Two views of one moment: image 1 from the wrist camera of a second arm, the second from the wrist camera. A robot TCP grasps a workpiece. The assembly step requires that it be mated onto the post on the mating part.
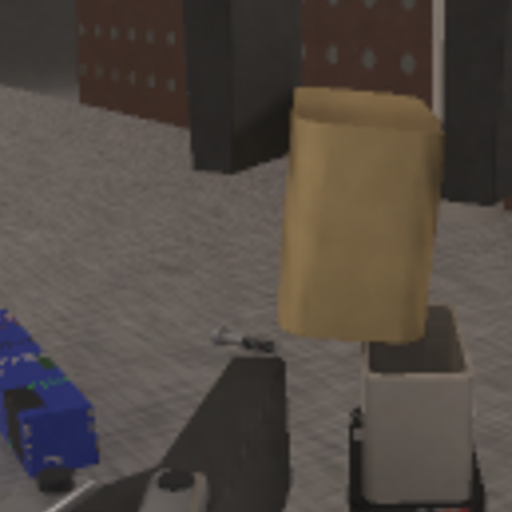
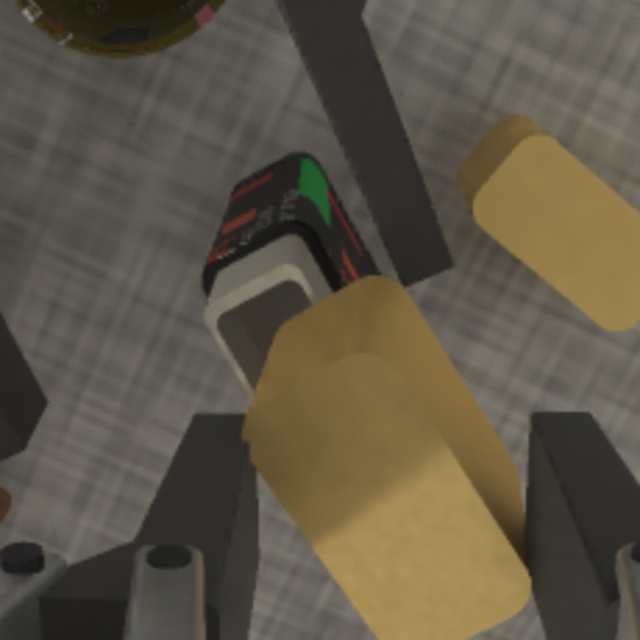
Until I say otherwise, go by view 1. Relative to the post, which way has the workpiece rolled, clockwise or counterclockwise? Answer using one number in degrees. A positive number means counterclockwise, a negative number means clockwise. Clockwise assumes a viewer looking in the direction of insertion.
4
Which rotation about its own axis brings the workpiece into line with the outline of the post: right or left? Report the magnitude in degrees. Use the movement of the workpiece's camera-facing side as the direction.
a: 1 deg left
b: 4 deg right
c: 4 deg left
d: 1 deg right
c
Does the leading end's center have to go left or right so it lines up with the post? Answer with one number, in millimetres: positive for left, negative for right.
-11.4
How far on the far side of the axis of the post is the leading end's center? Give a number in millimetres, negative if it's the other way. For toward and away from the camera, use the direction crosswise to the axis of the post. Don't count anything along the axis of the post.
9.7
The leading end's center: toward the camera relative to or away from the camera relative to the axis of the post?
Away
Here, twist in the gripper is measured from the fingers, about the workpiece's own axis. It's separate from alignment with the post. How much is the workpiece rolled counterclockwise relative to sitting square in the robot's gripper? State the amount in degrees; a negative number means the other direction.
32
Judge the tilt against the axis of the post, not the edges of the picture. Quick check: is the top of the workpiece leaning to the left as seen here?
No.
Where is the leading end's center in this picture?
(345, 297)
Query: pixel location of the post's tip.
(413, 336)
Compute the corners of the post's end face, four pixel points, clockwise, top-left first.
(361, 302), (454, 301), (476, 378), (362, 380)
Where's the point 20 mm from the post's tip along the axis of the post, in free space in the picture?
(414, 218)
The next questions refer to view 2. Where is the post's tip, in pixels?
(305, 386)
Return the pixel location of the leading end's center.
(398, 415)
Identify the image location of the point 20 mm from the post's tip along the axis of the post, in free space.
(303, 434)
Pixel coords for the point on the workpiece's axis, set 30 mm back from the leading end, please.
(391, 504)
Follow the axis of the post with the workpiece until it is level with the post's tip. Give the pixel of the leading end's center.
(397, 406)
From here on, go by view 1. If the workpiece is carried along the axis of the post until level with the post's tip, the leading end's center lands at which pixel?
(345, 318)
